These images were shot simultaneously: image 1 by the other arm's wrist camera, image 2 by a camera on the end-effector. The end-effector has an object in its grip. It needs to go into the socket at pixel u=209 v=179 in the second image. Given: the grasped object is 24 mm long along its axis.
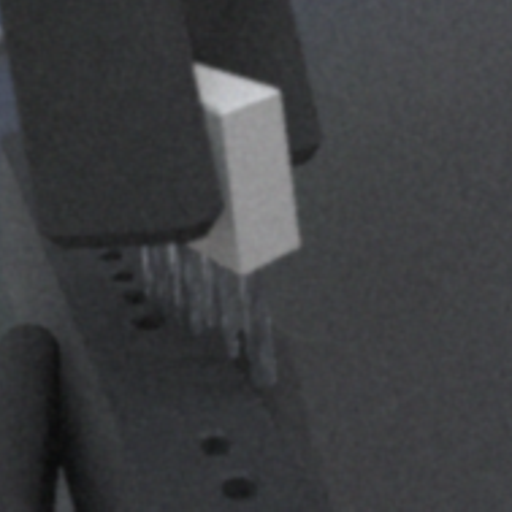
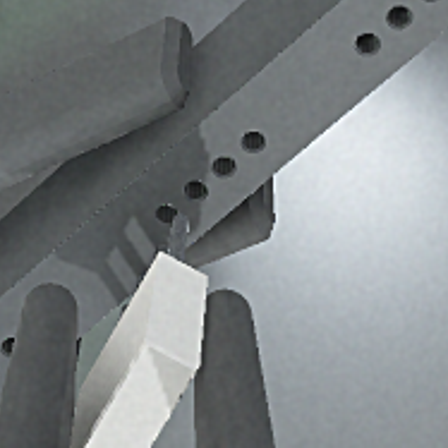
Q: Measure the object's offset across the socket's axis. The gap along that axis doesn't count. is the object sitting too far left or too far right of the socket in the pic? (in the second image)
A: too far left
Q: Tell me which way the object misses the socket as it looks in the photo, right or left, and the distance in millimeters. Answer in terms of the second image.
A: Left, 7 millimeters
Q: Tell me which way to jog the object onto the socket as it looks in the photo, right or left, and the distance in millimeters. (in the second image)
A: Right, 7 millimeters
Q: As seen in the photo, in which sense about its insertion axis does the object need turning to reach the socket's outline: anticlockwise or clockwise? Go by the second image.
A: clockwise
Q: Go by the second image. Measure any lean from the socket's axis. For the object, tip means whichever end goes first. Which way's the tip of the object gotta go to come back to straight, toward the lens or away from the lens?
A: Toward
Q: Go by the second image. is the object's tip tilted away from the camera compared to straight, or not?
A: yes
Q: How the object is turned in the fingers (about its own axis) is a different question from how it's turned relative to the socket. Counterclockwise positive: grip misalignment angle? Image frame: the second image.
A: -24°
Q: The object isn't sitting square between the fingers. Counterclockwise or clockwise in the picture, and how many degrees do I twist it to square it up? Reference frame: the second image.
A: Counterclockwise, 24°
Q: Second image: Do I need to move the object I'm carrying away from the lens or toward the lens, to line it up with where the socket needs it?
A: I need to move it toward the lens.
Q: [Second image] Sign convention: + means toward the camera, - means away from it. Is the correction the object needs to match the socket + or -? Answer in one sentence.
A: The correction is +.
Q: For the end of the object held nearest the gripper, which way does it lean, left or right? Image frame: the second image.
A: left
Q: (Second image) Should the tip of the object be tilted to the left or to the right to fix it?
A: The tip should be tilted to the left.
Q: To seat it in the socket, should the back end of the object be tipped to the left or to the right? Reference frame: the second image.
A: right
